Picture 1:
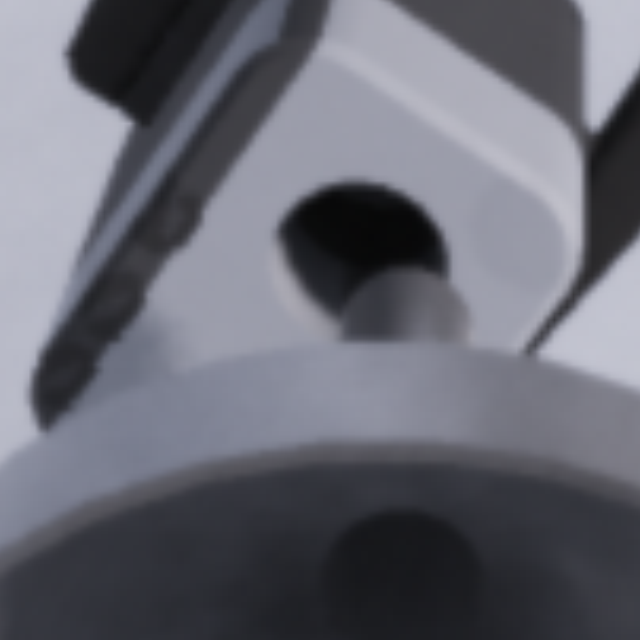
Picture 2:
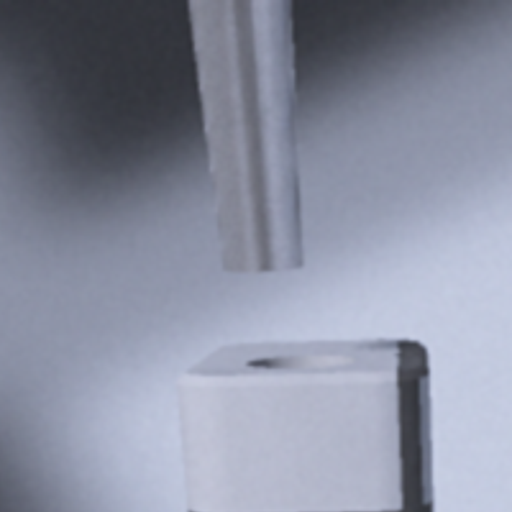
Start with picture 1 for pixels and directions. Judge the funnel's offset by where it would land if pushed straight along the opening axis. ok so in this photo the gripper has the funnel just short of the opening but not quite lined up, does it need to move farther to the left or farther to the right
farther to the left
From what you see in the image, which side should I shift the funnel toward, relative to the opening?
The left
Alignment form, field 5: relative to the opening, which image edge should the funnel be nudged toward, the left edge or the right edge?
Left edge
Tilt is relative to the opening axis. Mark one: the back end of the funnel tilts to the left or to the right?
right
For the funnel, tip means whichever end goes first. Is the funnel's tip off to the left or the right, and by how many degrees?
The left, 2°
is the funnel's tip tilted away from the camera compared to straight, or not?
yes
